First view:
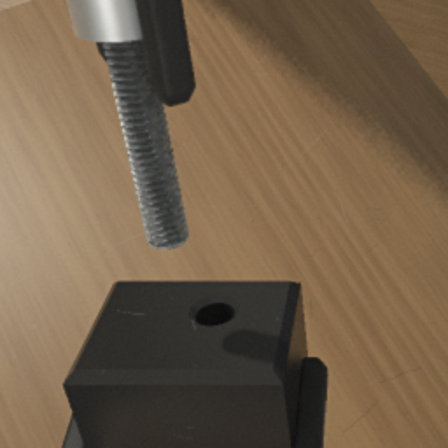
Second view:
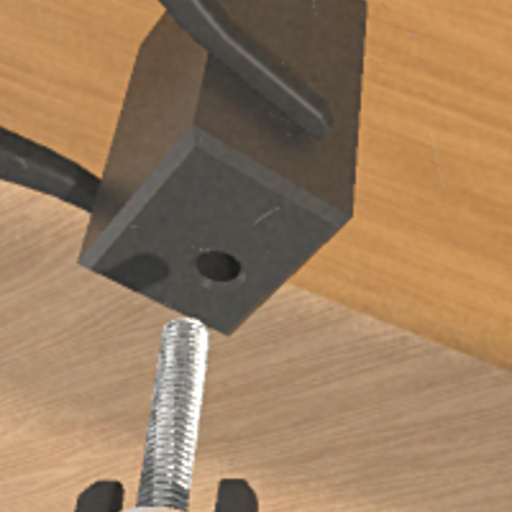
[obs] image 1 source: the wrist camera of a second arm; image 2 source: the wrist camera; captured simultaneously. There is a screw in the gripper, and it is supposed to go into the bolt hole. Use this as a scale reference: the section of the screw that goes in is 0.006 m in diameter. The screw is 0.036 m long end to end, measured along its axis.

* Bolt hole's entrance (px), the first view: [214, 310]
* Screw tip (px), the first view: [168, 239]
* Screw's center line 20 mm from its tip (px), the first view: [140, 106]
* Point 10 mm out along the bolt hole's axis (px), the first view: [205, 258]
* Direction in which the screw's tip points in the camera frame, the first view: [0.01, 0.82, 0.57]
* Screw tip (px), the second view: [186, 331]
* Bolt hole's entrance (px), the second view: [217, 271]
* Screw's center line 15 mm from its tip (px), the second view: [173, 425]
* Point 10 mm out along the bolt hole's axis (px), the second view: [208, 323]
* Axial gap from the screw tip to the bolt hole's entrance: 16.3 mm
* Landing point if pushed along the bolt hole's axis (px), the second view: [203, 243]
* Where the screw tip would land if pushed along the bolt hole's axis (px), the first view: [187, 327]
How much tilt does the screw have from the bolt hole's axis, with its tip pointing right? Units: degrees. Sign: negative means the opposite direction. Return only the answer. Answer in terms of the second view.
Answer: -2.1
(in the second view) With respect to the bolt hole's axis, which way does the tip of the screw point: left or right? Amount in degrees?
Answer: 2.1 deg left
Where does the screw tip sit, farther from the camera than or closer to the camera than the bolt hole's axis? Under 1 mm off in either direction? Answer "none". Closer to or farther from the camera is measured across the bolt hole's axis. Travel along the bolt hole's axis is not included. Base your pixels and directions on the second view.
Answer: Closer
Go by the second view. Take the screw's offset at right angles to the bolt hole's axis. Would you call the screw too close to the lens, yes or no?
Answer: Yes
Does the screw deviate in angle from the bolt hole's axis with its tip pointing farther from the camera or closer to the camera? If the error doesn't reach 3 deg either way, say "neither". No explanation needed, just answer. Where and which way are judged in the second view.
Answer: neither
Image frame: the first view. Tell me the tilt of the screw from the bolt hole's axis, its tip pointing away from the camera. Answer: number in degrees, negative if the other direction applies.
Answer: -2.1
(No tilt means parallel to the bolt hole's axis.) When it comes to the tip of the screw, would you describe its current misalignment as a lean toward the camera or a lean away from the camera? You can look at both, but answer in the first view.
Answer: Toward
